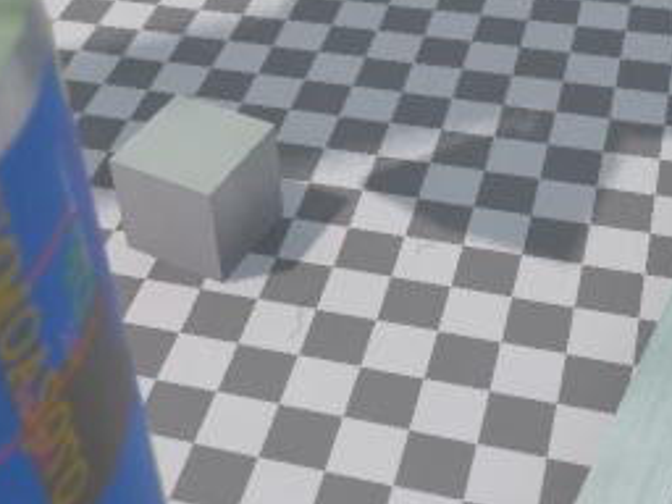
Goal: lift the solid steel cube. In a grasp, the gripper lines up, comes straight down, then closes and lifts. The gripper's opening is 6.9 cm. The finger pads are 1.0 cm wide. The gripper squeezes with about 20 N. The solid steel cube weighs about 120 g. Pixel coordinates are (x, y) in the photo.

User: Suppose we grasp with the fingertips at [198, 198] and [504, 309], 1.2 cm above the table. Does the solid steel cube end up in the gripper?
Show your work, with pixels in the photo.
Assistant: Way in: a finger hits the solid steel cube at [187, 134].
Answer: No.
